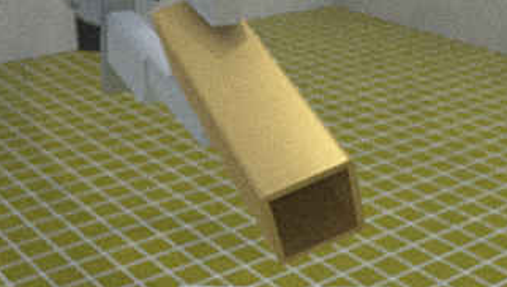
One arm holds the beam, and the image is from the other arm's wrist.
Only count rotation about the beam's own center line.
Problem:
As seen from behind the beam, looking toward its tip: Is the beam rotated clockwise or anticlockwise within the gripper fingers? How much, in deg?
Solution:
Clockwise, 21°
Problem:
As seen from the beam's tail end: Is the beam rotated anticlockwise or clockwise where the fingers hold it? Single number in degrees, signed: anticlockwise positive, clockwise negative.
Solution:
-21
